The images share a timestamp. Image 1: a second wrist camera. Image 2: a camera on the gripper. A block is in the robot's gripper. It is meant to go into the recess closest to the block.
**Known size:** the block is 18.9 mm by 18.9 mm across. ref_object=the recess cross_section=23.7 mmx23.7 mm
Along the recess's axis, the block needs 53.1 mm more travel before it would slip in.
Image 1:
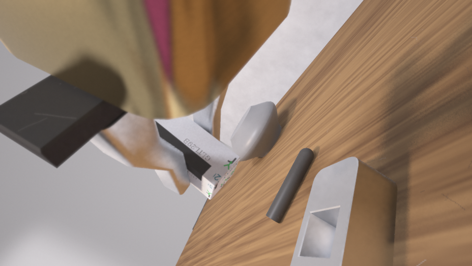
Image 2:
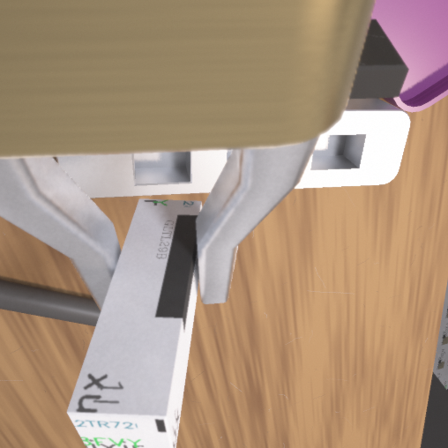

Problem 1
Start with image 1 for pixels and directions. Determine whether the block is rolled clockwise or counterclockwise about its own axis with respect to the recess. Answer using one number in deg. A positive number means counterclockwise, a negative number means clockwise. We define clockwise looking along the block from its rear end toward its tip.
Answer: 3
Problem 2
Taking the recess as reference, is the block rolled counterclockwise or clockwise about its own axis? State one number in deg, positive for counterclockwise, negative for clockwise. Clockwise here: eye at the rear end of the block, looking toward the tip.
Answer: 3
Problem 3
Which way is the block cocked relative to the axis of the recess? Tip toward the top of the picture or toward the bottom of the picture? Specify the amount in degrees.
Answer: Down, 8 degrees
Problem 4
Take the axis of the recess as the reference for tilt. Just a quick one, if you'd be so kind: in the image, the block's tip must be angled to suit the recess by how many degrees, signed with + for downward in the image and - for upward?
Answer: -8°
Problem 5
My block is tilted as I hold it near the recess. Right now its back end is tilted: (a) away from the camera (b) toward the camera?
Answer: a
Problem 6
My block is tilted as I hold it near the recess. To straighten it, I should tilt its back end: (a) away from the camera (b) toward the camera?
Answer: b
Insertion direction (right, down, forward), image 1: [0.85, 0.52, 0.08]
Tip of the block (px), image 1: (225, 179)
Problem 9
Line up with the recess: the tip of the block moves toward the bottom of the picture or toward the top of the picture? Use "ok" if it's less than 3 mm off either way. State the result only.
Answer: ok
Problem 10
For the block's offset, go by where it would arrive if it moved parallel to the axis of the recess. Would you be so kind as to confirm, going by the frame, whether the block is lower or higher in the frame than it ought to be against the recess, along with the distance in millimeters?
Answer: Lower, 0.8 mm
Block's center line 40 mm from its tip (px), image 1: (165, 131)
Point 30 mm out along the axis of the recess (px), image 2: (167, 186)
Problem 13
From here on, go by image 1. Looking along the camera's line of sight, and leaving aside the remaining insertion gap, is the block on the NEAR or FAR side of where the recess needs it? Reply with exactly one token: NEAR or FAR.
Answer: FAR
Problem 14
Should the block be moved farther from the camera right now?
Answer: No
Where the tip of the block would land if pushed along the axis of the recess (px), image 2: (162, 162)
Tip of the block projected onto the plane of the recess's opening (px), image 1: (315, 232)
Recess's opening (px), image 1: (318, 231)
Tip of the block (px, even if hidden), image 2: (173, 222)
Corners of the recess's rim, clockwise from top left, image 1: (309, 212), (339, 206), (329, 257), (298, 255)
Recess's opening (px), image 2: (162, 157)
